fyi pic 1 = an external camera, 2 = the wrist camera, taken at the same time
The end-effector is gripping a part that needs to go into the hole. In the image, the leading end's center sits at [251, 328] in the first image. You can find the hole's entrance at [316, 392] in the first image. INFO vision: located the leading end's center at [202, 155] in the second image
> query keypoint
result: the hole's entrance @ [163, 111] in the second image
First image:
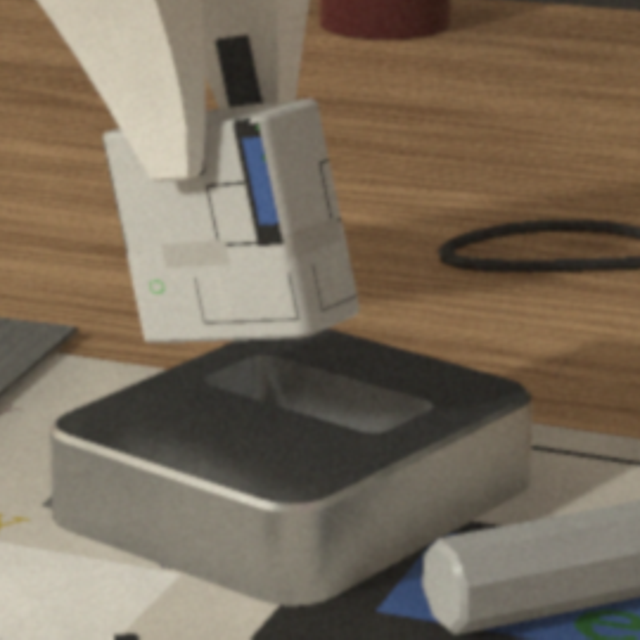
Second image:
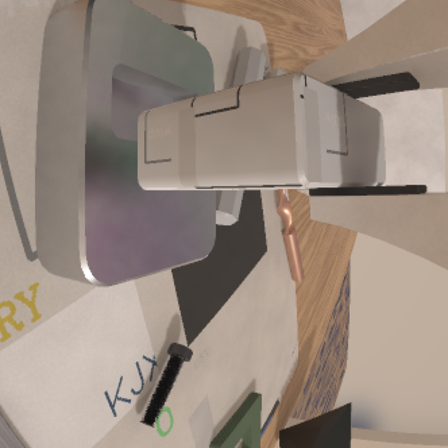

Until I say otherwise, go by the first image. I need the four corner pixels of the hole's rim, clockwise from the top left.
[196, 380], [260, 352], [439, 404], [376, 435]
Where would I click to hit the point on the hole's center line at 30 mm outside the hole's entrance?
[316, 236]
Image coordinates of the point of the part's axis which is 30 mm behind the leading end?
[217, 166]
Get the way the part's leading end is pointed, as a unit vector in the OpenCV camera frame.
[0.21, 0.98, 0.06]
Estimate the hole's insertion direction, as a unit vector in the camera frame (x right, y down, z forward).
[0.01, 0.97, 0.24]
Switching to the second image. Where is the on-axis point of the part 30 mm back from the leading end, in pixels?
[311, 143]
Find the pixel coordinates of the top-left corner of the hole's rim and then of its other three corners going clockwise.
[112, 60], [200, 94], [201, 151], [110, 136]
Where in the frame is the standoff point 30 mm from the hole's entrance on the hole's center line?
[263, 98]
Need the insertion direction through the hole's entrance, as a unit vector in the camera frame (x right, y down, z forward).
[-0.84, 0.04, 0.54]
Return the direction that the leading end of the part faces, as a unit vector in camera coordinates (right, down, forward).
[-0.67, 0.05, 0.74]
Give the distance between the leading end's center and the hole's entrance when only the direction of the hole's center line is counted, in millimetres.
15.3 mm
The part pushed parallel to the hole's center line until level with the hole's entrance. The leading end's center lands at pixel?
[153, 158]
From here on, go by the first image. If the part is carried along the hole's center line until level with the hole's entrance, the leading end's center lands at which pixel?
[252, 408]
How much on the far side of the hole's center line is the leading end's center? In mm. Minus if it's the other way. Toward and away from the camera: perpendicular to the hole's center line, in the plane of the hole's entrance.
-7.8
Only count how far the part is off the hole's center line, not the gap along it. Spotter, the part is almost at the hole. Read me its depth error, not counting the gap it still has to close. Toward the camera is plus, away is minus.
+7.8 mm
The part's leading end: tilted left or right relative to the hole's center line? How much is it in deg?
Right, 12°
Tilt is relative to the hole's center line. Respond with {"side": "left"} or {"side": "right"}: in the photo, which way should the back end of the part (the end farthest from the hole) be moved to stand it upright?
{"side": "right"}
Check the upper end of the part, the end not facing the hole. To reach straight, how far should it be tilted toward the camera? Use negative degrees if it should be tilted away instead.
10°
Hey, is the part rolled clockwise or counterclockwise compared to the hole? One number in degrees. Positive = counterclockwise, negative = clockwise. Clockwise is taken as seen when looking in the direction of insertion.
0
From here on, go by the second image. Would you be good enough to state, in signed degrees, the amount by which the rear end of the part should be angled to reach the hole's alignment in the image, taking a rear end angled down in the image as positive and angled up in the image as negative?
+3°
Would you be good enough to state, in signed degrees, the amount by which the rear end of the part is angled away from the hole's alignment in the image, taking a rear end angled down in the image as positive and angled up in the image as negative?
-3°
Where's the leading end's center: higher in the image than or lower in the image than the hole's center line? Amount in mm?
Lower, 12.4 mm
